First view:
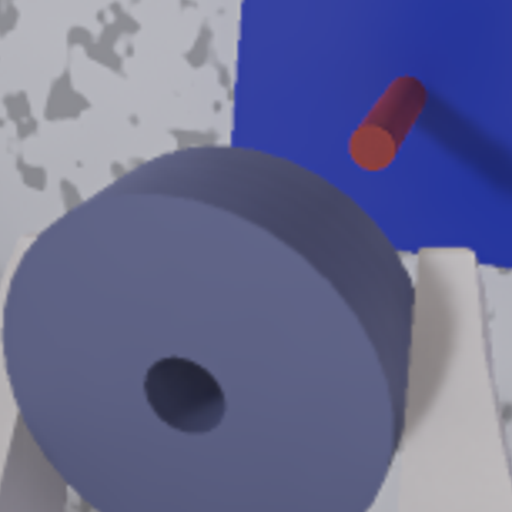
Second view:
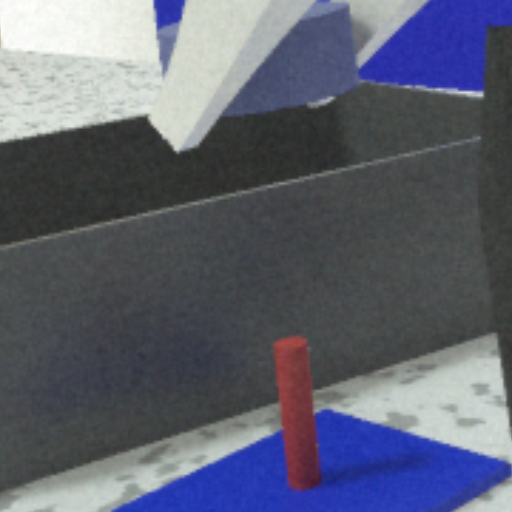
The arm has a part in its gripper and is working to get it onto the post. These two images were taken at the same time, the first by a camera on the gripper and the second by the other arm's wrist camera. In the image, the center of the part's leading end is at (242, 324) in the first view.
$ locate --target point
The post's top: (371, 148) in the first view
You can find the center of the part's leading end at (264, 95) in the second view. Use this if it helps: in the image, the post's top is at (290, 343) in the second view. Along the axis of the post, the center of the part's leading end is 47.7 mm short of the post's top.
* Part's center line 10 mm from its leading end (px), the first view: (203, 372)
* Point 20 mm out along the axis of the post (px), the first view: (337, 200)
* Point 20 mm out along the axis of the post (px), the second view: (279, 239)
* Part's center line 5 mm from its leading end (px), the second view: (260, 68)
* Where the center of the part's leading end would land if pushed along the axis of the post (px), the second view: (291, 349)
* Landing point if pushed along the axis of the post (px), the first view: (352, 163)

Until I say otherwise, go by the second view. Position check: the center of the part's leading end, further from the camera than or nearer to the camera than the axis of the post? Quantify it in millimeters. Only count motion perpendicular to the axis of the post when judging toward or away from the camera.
Nearer, 3.6 mm

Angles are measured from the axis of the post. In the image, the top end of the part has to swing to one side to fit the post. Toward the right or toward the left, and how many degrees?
Toward the right, 2.6°

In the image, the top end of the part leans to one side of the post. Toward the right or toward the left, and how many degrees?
Toward the left, 2.6°

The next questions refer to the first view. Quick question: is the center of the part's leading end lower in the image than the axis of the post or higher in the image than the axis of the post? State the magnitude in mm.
Lower, 2.3 mm

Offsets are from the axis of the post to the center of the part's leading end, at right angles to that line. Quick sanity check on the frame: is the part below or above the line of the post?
Below
